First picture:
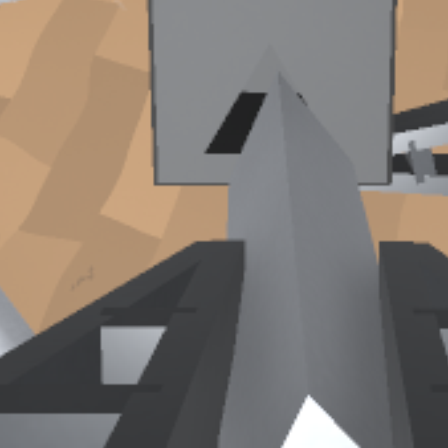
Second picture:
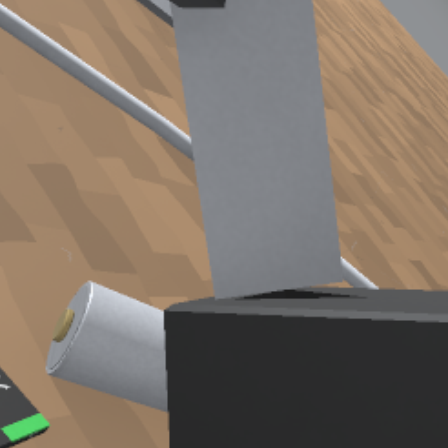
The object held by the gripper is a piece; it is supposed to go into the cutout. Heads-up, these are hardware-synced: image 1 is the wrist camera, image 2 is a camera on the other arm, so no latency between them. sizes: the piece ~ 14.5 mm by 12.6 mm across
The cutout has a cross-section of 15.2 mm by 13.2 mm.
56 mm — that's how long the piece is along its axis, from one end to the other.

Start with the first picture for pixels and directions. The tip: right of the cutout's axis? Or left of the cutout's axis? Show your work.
Tip at [286, 138], cutout at [270, 117]
Gap along the axis ≈ 1.0 mm
Pushed straight in, it lands at [287, 135]
Its miss has a component of 18.8 px right
Scale that way ≈ 8.68 px/mm
Offset = 18.8 / 8.68 = 2.2 mm
=> right
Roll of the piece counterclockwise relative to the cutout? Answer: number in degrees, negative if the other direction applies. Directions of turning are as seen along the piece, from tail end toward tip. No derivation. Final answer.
7
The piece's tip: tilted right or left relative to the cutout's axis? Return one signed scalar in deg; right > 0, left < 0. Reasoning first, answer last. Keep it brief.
Tip at [286, 138]
30 mm back along its center line: [300, 275]
If it were straight, that would be at [277, 246]
The difference has a component of 26.7 px right
At about 11.75 px/mm, that's 26.7 / 11.75 = 2.3 mm
Its tail end leans asin(2.3 / 30) = 4° that way, so its tip points left
=> -4
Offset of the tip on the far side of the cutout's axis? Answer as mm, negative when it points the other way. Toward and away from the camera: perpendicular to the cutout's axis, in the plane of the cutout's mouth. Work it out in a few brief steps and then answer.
The first picture: tip at [286, 138], cutout at [270, 117]
The second picture: tip at [272, 287], cutout at [296, 294]
Let g be the gap along the axis, d the offset away from the first picture's camera, and s the offset to the right in the first picture
s ≈ 2.2 mm
In the first picture it looks 2.1 mm out along the axis: 0.29 g + 0.96 d - 0.03 s = 2.1
In the second picture it looks 0.9 mm out along the axis: 1.0 g + 0.04 d - 0.08 s = 0.9
Solving: g = 1.0 mm, d = 2.0 mm
=> 2.0
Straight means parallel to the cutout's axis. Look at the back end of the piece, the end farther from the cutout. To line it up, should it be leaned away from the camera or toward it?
Toward it
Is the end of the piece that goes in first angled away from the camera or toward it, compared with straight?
toward
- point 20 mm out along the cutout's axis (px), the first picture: [261, 177]
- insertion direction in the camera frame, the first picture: [-0.07, -0.24, 0.97]
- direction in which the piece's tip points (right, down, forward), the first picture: [-0.13, -0.33, 0.93]
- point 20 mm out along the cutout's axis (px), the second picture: [294, 119]
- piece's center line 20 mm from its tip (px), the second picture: [248, 106]
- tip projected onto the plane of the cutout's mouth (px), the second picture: [272, 295]
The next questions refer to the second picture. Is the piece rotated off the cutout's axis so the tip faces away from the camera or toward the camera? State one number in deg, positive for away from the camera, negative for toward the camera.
2
